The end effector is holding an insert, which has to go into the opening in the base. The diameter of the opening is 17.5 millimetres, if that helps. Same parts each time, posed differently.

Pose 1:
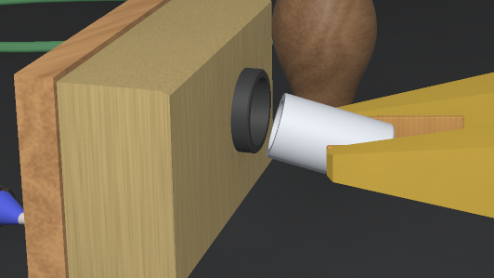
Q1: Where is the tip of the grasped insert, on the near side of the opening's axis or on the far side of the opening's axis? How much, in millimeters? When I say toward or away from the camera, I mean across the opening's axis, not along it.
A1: Near side, 1.4 mm
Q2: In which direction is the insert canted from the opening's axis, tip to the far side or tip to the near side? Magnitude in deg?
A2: Near side, 20 degrees
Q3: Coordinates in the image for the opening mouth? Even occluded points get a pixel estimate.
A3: (260, 111)
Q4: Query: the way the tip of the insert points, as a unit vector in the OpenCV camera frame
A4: [-0.96, -0.28, -0.07]
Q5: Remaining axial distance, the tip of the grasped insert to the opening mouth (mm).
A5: 4.8 mm

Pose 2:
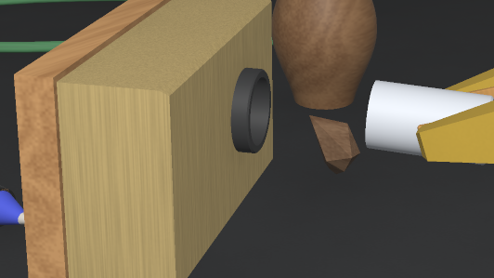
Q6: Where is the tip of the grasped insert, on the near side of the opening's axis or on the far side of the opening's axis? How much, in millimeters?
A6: Near side, 1.9 mm
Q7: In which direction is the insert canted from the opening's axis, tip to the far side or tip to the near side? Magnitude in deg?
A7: Near side, 1 degree
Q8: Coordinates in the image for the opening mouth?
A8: (260, 111)
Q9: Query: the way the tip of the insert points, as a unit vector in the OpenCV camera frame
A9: [-0.96, -0.12, 0.24]
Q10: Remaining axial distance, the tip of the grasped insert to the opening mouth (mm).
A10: 29.1 mm

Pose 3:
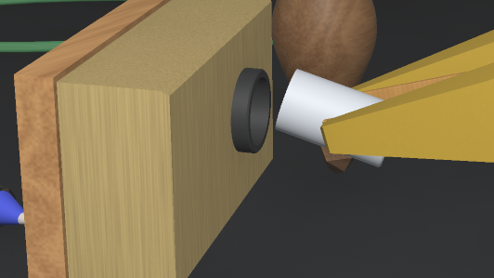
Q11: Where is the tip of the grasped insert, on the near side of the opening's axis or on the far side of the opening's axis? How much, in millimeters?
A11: Far side, 8.8 mm
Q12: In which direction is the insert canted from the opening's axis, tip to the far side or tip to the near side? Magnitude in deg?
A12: Near side, 9 degrees
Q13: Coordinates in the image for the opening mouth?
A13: (260, 111)
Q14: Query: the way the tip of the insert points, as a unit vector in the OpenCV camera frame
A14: [-0.94, -0.33, 0.13]
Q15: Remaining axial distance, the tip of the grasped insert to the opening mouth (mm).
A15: 4.4 mm

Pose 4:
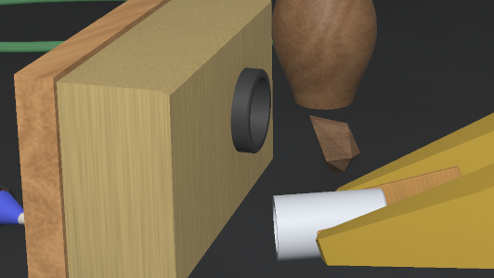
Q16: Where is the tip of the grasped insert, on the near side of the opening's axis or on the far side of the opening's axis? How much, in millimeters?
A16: Far side, 14.1 mm
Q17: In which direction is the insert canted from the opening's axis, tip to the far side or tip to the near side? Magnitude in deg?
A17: Near side, 18 degrees
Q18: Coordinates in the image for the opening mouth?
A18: (260, 111)
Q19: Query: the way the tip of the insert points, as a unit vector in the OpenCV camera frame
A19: [-1.00, 0.06, -0.07]
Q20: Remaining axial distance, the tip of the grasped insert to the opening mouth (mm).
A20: 3.4 mm

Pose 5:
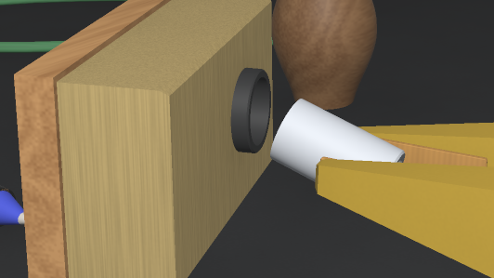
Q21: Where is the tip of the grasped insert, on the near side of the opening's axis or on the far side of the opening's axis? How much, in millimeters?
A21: Near side, 4.2 mm
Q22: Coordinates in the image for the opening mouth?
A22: (260, 111)
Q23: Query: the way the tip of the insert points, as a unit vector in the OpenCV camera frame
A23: [-0.86, -0.42, 0.27]
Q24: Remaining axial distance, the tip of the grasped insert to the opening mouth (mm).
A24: 8.5 mm

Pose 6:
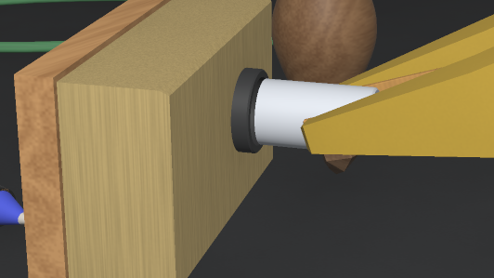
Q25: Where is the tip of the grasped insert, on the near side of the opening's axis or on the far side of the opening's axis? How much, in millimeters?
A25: 0.0 mm
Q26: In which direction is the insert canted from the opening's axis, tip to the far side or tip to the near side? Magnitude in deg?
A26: 0 degrees
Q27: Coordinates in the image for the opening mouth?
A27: (260, 111)
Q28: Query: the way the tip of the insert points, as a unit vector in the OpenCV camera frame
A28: [-0.96, -0.06, 0.26]
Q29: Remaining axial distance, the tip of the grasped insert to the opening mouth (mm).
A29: 1.0 mm

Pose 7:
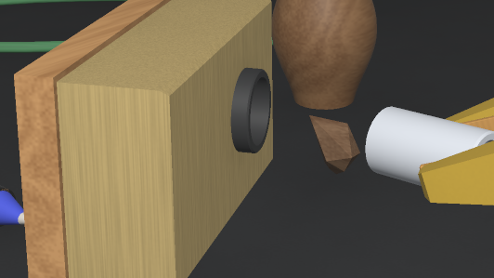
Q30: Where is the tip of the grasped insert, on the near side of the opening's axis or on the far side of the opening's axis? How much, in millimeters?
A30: Near side, 0.5 mm
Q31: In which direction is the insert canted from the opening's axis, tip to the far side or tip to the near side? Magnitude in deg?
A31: Far side, 25 degrees
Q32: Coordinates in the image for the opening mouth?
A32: (260, 111)
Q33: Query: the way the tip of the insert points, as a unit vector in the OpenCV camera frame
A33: [-0.75, -0.14, 0.65]
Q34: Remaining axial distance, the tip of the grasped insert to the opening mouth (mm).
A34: 32.8 mm

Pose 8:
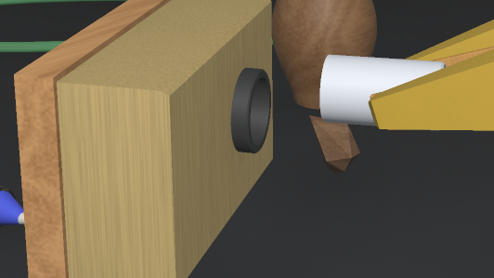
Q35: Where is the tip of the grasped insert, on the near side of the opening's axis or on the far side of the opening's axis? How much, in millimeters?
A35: Near side, 3.0 mm
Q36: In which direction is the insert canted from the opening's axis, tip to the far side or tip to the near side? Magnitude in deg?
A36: Near side, 1 degree
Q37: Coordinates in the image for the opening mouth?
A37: (260, 111)
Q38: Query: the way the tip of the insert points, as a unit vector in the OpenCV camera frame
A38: [-0.97, -0.05, 0.25]
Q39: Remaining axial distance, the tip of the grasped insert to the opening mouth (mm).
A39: 17.5 mm
